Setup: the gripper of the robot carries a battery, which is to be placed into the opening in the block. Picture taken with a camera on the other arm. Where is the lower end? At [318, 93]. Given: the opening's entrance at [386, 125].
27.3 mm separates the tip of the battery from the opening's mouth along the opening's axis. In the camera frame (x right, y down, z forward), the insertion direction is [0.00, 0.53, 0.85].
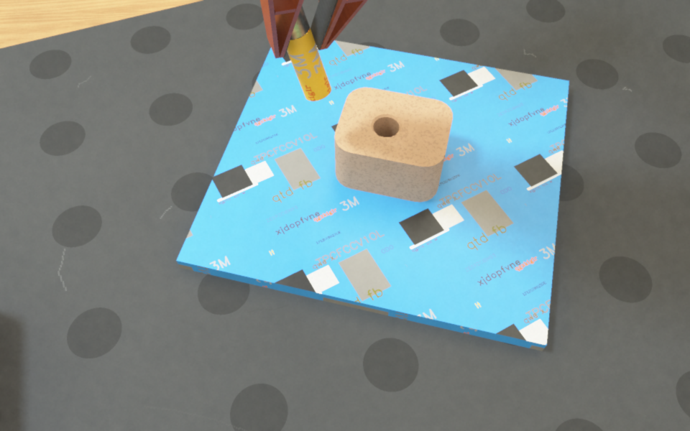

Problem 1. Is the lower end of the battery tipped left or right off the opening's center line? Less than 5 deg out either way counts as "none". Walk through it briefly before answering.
Lower end at [318, 93]
20 mm back along its center line: [301, 47]
If it were straight, that would be at [316, 54]
The difference has a component of 15.6 px left
At about 2.81 px/mm, that's 15.6 / 2.81 = 5.6 mm
Its upper end leans asin(5.6 / 20) = 16° that way, so its lower end points right
Final answer: Right
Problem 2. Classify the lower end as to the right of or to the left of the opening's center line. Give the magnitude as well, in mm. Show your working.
Lower end at [318, 93], opening at [386, 125]
Gap along the axis ≈ 27.3 mm
Pushed straight in, it lands at [321, 139]
Its miss has a component of 65.0 px left
Scale that way ≈ 2.38 px/mm
Offset = 65.0 / 2.38 = 27.3 mm
Final answer: Left, 27.3 mm
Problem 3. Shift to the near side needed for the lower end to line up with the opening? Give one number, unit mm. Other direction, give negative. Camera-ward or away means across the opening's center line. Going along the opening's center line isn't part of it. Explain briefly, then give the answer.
Lower end at [318, 93], opening at [386, 125]
Gap along the axis ≈ 27.3 mm
Pushed straight in, it lands at [321, 139]
Its miss has a component of 14.0 px to the near side
Scale that way ≈ 1.85 px/mm
Offset = 14.0 / 1.85 = 7.6 mm
Final answer: -7.6
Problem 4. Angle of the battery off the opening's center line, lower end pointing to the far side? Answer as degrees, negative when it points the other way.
-13
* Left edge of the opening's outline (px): [373, 125]
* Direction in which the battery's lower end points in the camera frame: [0.28, 0.69, 0.67]
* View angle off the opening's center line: 40 deg
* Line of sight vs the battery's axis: 59 deg
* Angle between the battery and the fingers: 40 deg
